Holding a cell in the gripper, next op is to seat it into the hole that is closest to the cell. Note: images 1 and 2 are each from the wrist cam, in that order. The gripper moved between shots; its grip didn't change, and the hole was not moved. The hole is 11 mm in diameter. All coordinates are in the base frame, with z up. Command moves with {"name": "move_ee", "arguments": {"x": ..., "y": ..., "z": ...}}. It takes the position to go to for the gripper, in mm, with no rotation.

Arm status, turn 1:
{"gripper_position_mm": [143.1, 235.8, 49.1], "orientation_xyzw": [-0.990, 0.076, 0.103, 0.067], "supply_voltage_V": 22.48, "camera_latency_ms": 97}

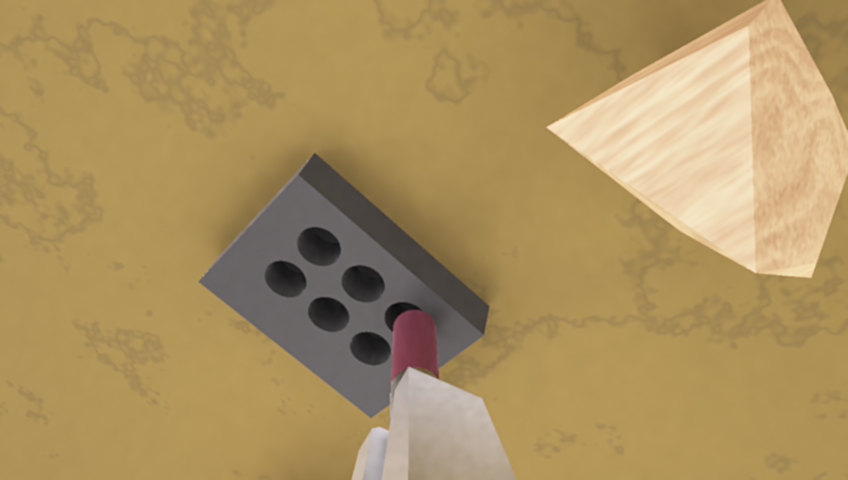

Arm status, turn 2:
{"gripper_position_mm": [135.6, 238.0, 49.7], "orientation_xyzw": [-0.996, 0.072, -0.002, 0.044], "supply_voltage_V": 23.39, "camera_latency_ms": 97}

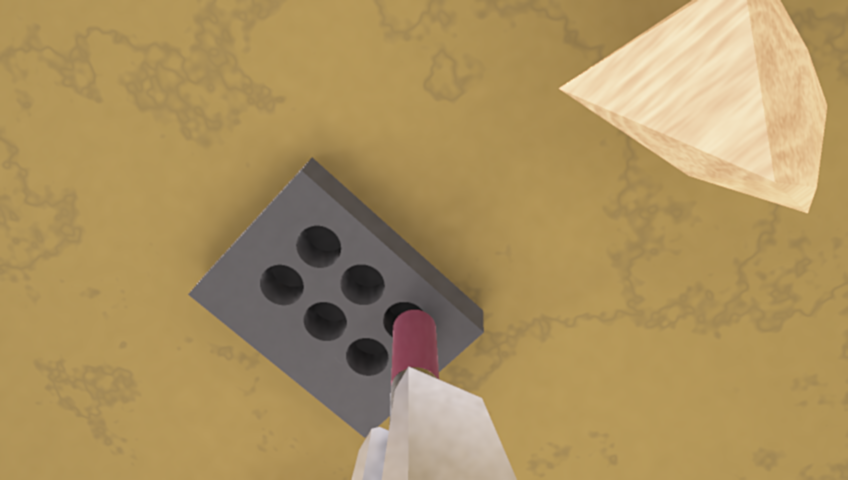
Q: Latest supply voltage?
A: 23.39 V
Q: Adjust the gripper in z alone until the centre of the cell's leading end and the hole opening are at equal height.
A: {"name": "move_ee", "arguments": {"x": 135.6, "y": 238.0, "z": 48.8}}
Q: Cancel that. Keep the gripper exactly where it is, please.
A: {"name": "move_ee", "arguments": {"x": 135.6, "y": 238.0, "z": 49.7}}
